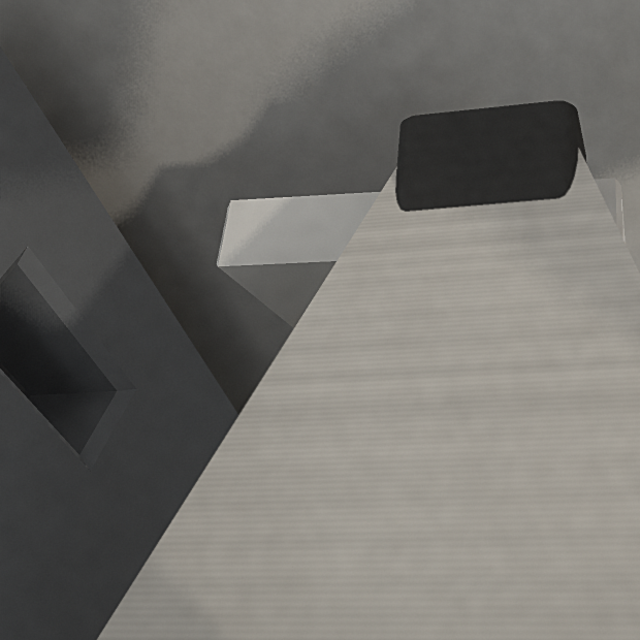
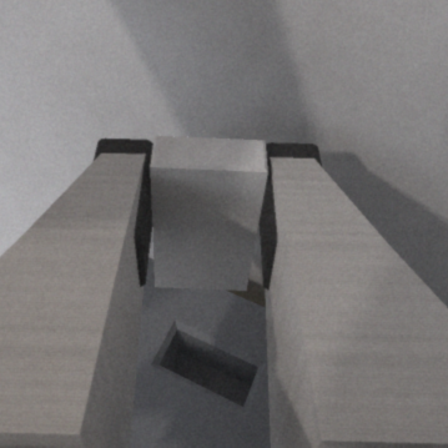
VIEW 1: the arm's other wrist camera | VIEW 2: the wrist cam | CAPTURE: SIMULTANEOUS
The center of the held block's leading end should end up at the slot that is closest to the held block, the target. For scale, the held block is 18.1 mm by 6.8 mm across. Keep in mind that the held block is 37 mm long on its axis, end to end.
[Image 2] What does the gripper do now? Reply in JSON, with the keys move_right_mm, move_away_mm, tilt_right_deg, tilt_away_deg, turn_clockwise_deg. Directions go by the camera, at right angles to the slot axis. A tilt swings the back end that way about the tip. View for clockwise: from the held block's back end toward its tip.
{"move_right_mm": 2.2, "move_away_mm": -7.7, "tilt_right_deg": -2, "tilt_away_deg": 1, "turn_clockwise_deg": 24}
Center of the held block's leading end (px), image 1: [263, 272]
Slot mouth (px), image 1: [60, 362]
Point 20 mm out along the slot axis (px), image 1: [235, 352]
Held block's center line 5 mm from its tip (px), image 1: [310, 270]
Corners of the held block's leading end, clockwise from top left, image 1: [227, 207], [301, 279], [294, 327], [216, 264]
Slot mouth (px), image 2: [208, 363]
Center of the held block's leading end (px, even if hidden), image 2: [201, 274]
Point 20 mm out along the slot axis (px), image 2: [210, 318]
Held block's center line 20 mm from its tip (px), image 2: [205, 215]
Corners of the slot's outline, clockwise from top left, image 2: [177, 326], [259, 364], [243, 404], [158, 362]
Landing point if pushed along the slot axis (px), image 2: [200, 328]
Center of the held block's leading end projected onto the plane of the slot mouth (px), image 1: [64, 287]
